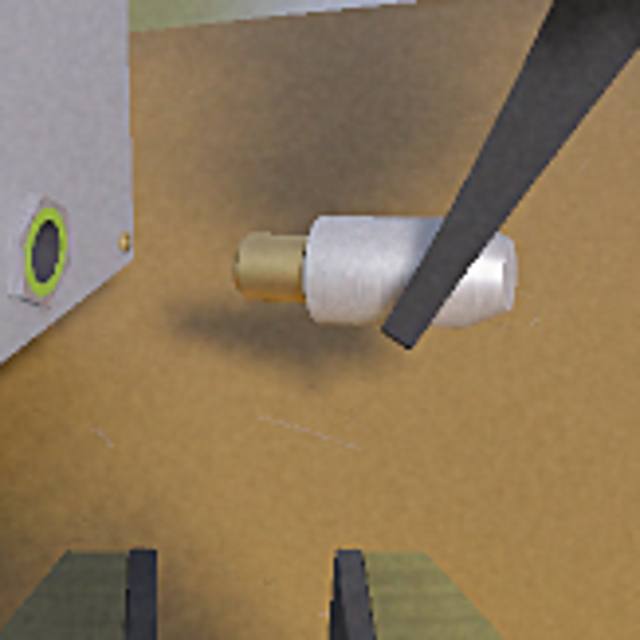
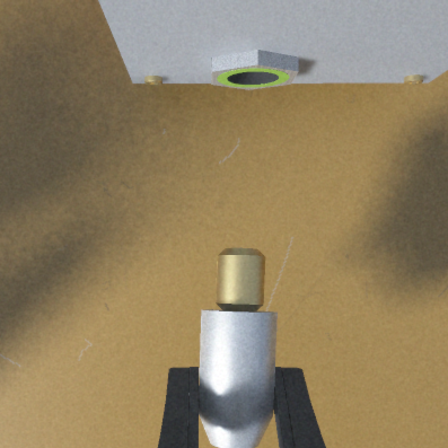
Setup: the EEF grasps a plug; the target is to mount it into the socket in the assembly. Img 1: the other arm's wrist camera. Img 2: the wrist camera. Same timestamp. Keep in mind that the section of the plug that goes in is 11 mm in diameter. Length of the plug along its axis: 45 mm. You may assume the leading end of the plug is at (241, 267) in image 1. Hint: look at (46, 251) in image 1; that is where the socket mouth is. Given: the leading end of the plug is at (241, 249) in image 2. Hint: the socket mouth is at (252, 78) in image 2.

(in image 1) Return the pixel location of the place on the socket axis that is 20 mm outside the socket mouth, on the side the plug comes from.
(150, 264)
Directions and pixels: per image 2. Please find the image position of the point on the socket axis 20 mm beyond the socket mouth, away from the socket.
(251, 171)
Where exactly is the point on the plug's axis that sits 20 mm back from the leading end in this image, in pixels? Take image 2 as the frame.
(238, 337)
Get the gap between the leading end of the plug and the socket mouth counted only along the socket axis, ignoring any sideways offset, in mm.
37.3
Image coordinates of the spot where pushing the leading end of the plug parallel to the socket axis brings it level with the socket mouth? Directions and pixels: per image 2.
(243, 75)
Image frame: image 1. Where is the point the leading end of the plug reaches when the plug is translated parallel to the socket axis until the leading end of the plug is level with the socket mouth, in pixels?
(39, 243)
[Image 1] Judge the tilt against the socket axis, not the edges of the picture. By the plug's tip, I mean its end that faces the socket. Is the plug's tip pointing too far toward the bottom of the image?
Yes
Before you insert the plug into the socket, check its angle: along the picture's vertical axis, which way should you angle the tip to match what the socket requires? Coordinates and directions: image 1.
Up
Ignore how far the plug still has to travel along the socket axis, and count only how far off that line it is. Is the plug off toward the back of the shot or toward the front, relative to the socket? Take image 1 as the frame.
Toward the front
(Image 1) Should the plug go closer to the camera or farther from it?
Farther
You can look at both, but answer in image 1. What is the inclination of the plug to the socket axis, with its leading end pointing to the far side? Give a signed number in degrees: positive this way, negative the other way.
+3
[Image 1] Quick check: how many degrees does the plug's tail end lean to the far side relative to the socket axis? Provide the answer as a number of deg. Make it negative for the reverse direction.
-3
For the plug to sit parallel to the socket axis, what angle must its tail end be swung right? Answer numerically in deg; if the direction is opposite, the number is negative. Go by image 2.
+1
